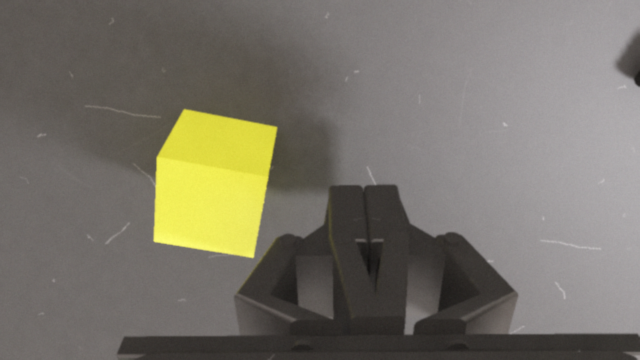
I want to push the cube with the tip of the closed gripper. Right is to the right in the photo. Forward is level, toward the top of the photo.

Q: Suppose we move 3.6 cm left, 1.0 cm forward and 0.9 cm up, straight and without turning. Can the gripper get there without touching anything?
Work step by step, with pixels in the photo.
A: Path of the gripper's tip: (362, 217) to (249, 208)
Height above the table: 2.1 cm to 3.0 cm
After 1.8 cm, a finger hits the cube at (263, 193).
Answer: No.

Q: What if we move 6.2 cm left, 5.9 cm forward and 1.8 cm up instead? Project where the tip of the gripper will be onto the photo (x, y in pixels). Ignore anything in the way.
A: (120, 66)

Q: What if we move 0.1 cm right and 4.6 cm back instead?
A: (358, 313)
